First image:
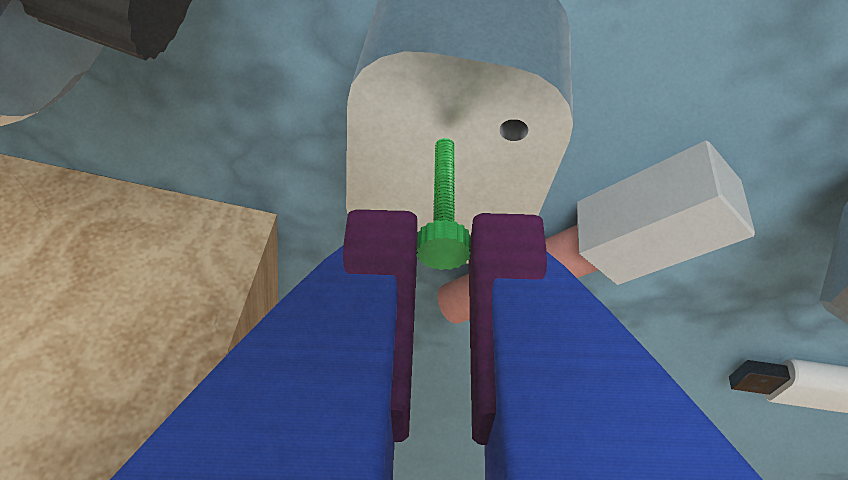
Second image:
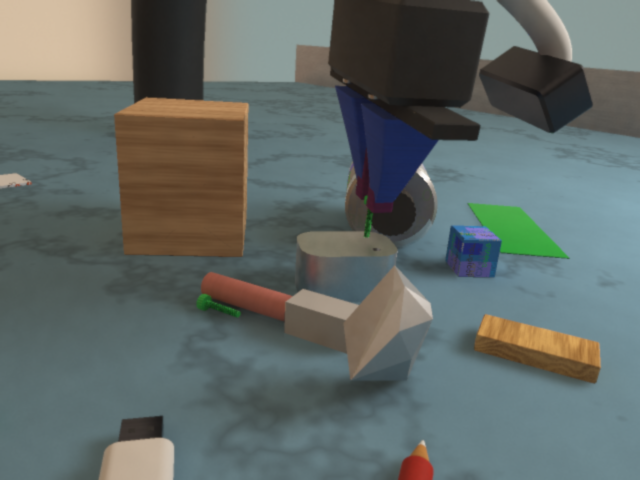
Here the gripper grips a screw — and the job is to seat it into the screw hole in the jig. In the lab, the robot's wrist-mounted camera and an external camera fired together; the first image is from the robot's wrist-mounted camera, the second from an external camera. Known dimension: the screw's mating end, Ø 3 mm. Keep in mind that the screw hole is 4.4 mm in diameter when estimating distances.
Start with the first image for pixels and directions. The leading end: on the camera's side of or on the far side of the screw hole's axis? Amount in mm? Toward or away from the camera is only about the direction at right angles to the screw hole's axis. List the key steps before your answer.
The first image: leading end at [444, 144], screw hole at [513, 130]
The second image: leading end at [366, 236], screw hole at [376, 249]
Let g be the gap along the axis, d the offset away from the first image's camera, and s the offset to the right in the first image
s ≈ -10.1 mm
In the first image it looks 2.4 mm out along the axis: 0.67 g + 0.74 d + 0.06 s = 2.4
In the second image it looks 5.9 mm out along the axis: 0.93 g - 0.15 d - 0.33 s = 5.9
Solving: g = 3.0 mm, d = 1.4 mm
=> far side, 1.4 mm
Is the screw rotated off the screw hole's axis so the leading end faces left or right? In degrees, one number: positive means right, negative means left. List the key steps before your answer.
Leading end at [444, 144]
20 mm back along its center line: [443, 250]
If it were straight, that would be at [428, 250]
The difference has a component of 14.9 px right
At about 7.6 px/mm, that's 14.9 / 7.6 = 2.0 mm
Its back end leans asin(2.0 / 20) = 6° that way, so its leading end points left
=> -6
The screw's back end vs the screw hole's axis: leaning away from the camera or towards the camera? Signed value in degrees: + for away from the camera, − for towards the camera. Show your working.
Leading end at [444, 144]
20 mm back along its center line: [443, 250]
If it were straight, that would be at [428, 250]
The difference has a component of 0.4 px towards the camera
At about 4.51 px/mm, that's 0.4 / 4.51 = 0.1 mm
Its back end leans asin(0.1 / 20) = 0° that way
=> 0
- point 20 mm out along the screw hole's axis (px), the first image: [508, 233]
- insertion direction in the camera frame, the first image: [0.13, -0.79, 0.60]
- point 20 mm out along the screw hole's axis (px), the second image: [380, 209]
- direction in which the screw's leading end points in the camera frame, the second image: [-0.09, 0.90, 0.43]
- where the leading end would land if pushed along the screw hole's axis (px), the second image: [365, 242]
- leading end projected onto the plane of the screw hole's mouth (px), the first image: [446, 131]
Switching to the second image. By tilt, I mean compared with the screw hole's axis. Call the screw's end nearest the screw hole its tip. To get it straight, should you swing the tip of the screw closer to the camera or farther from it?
closer
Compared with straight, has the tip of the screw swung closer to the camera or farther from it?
farther
